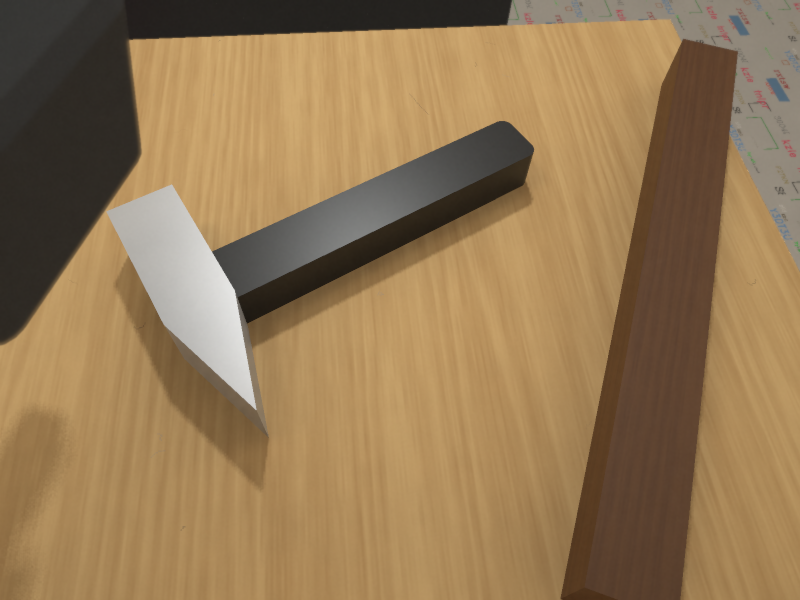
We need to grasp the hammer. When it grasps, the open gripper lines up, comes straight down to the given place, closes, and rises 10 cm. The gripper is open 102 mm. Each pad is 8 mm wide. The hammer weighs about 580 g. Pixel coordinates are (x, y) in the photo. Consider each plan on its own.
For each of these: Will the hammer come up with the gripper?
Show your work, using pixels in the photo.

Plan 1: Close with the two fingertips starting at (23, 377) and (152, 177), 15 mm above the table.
Way in: clear.
The fingers overlap it by 13 mm from their tips.
They meet a corner or a slope.
That's too steep for friction to hold.
Answer: No.

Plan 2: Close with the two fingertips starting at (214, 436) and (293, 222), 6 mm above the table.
Way in: clear.
The fingers overlap it by 22 mm from their tips.
They meet a corner or a slope.
That's too steep for friction to hold.
Answer: No.
